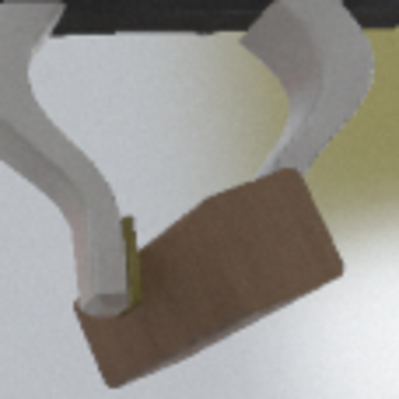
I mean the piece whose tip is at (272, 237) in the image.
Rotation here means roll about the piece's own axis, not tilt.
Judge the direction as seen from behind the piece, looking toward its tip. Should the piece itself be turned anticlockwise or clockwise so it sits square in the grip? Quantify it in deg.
Anticlockwise, 17.7°
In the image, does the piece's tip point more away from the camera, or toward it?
Toward
